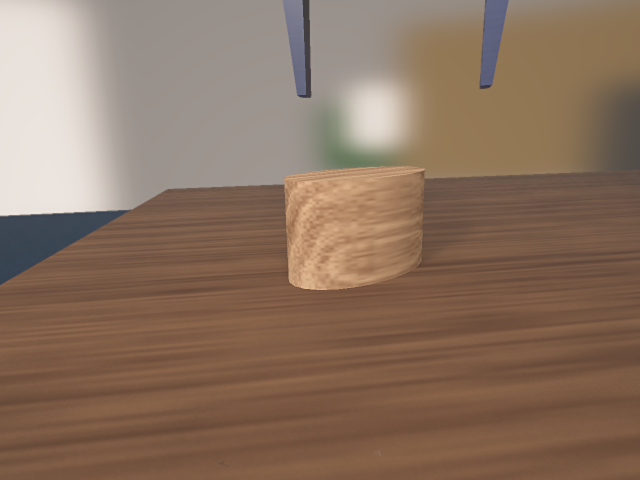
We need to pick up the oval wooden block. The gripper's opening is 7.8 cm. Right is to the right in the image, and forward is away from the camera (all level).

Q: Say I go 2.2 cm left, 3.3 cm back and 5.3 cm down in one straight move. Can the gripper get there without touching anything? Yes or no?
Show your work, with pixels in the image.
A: Path of the gripper's tip: [389, 93] to [347, 221]
Height above the table: 7.5 cm to 2.2 cm
Nothing is in the way.
Answer: Yes
